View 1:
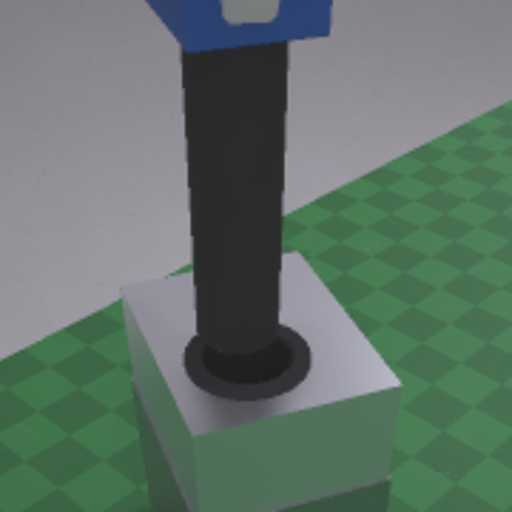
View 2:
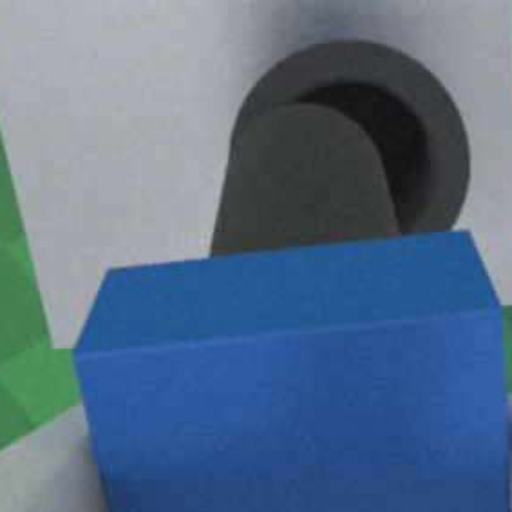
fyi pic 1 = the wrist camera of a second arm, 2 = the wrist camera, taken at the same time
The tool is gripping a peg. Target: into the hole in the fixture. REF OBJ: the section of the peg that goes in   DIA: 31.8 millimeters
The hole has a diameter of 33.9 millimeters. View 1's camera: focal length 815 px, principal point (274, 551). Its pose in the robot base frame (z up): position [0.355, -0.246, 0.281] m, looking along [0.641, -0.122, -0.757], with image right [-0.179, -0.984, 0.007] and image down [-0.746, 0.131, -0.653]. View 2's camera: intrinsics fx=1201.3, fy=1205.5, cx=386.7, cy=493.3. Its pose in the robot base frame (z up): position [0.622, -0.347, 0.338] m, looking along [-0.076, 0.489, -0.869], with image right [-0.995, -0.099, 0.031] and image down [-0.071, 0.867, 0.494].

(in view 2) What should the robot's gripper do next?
Swing the peg's tail end 2° left, pivoting on its tip. Shift the peg 9 mm right and 1 mm up in the image. Then guide it straight in.

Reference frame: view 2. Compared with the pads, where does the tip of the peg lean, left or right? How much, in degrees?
3° left
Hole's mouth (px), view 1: (247, 355)
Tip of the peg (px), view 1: (237, 332)
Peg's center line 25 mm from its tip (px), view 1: (237, 275)
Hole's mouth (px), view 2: (349, 169)
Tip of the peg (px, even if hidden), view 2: (305, 183)
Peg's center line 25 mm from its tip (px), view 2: (305, 218)
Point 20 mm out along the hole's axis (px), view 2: (350, 197)
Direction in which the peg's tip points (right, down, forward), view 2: [-0.07, -0.49, 0.87]
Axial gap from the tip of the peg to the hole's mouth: 4 mm
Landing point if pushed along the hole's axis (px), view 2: (305, 177)
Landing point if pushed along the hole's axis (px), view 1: (238, 342)
